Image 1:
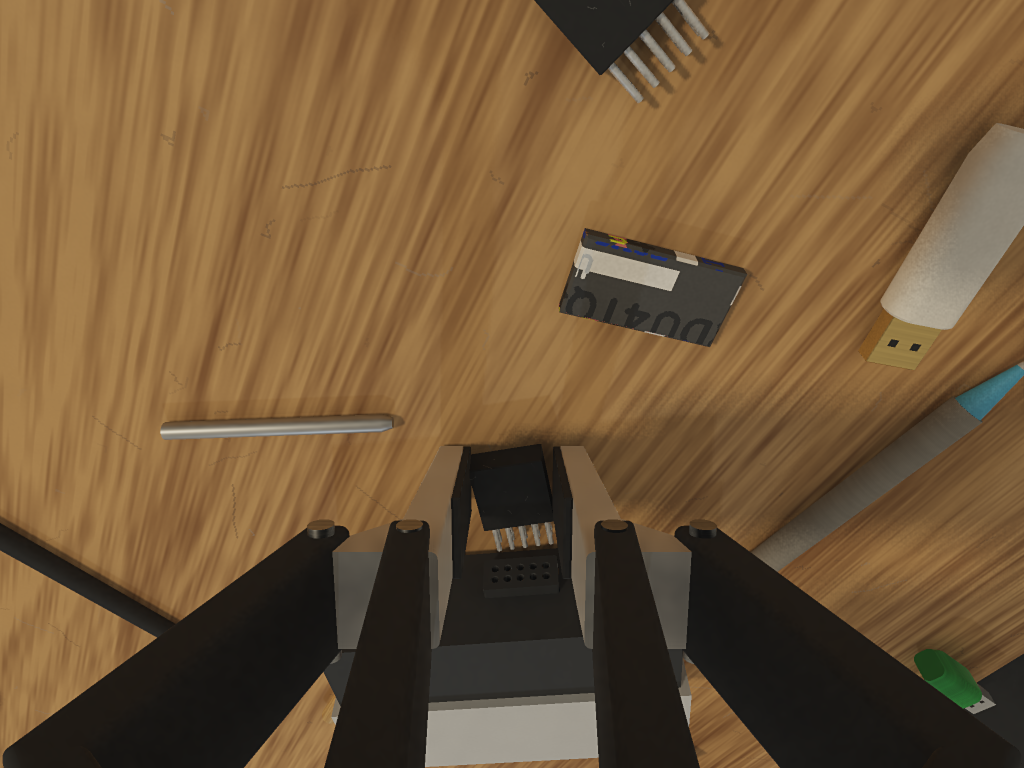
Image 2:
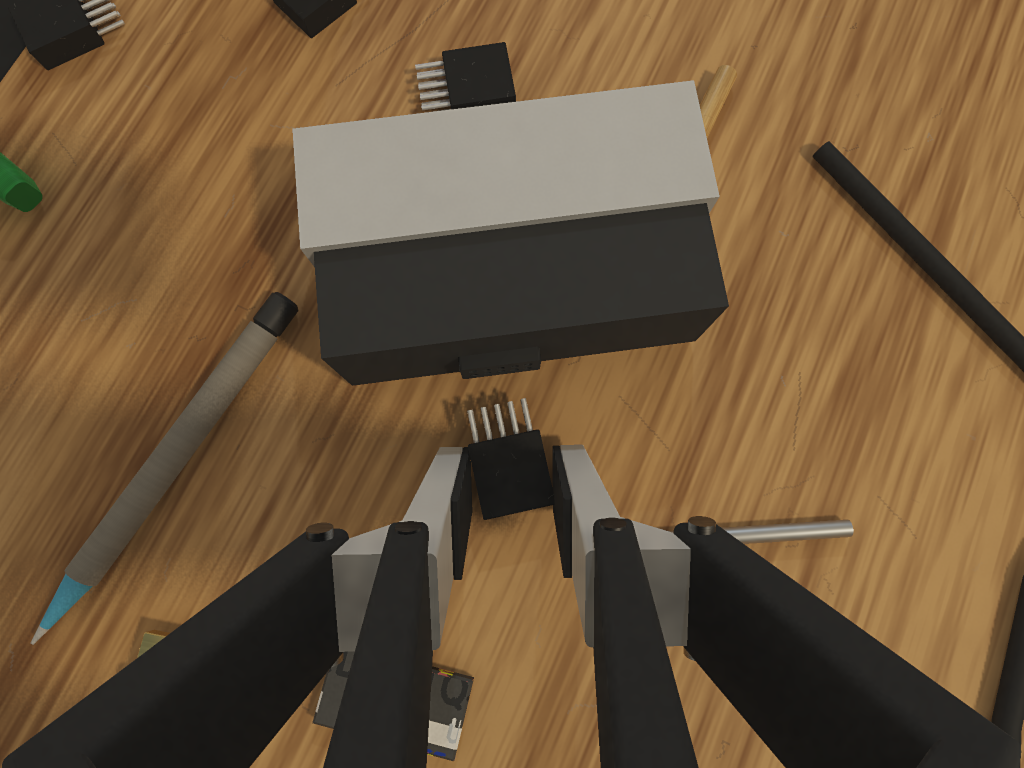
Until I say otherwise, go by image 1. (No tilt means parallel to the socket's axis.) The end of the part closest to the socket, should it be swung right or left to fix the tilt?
It should be swung left.

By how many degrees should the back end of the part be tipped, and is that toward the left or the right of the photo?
4°, toward the right.

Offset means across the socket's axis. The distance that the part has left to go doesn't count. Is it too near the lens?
No

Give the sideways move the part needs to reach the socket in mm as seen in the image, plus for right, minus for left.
-3 mm

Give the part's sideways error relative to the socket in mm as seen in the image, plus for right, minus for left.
+3 mm

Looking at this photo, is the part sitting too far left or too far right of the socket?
It's sitting too far right.

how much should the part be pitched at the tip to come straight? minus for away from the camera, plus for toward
-9°

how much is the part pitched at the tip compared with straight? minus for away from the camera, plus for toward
+9°

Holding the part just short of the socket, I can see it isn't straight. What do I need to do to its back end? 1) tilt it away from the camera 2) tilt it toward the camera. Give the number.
2
